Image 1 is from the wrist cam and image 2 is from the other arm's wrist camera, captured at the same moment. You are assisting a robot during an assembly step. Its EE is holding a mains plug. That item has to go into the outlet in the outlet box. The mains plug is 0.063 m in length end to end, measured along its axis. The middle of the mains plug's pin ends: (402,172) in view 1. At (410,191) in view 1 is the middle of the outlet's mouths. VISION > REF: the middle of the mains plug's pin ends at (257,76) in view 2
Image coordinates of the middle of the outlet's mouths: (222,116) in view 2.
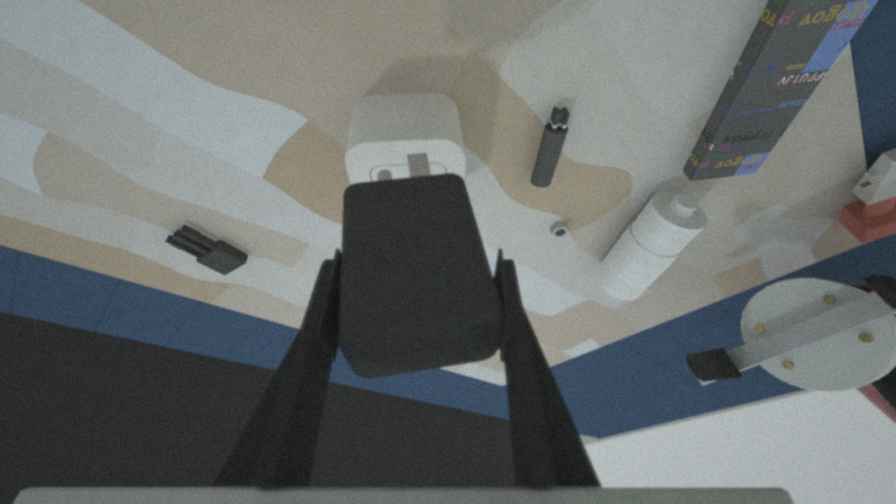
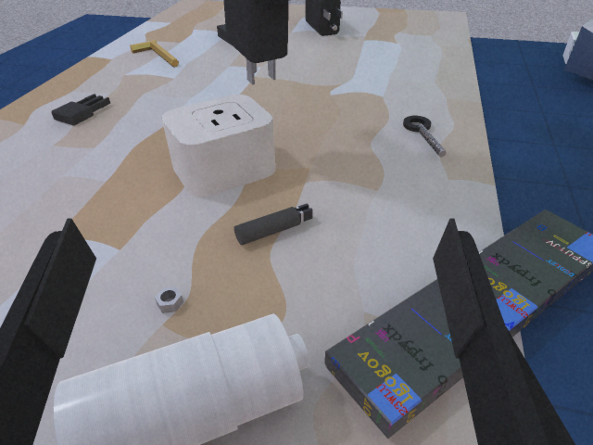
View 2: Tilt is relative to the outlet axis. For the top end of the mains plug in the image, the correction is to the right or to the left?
left
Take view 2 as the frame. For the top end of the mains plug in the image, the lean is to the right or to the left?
right
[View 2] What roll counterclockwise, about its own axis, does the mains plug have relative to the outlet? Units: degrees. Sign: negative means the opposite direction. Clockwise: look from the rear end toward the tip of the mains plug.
0
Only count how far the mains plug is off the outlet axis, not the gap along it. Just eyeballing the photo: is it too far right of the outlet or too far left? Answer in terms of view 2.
It's too far right.
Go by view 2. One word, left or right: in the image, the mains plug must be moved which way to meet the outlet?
left
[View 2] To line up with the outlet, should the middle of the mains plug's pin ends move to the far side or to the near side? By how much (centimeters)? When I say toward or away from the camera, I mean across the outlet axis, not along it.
0.9 cm to the near side
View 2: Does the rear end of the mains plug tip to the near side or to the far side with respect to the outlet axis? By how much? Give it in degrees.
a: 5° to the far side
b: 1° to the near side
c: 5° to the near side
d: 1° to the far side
c
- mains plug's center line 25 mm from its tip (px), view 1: (409,226)
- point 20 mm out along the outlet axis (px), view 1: (411,227)
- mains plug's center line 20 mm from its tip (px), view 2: (256,39)
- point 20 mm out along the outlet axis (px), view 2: (217,81)
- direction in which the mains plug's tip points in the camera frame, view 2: [-0.03, 0.72, 0.70]
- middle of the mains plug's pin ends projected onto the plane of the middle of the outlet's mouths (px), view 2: (259,105)
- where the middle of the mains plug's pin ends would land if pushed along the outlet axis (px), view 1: (402,141)
